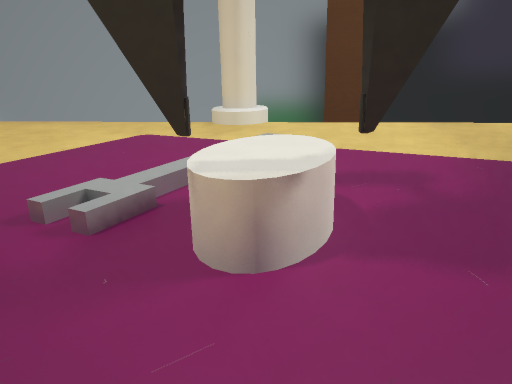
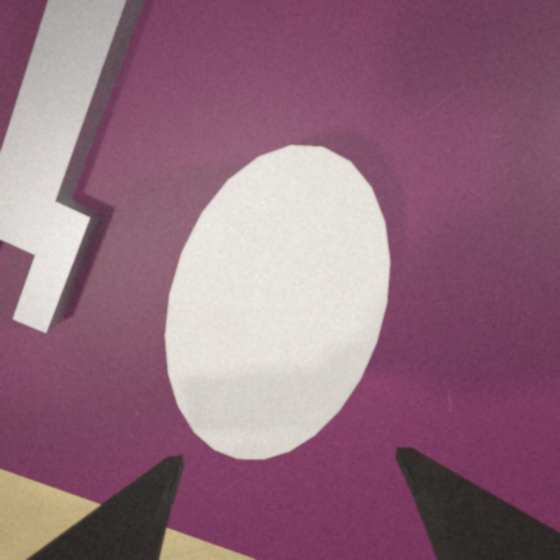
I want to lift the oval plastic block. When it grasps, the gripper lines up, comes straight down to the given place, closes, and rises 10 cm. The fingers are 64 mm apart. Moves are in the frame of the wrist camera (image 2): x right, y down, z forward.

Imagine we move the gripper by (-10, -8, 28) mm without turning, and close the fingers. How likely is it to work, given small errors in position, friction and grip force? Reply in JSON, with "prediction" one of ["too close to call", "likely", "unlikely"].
{"prediction": "too close to call"}

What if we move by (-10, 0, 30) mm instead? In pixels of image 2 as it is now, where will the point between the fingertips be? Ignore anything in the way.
(261, 420)
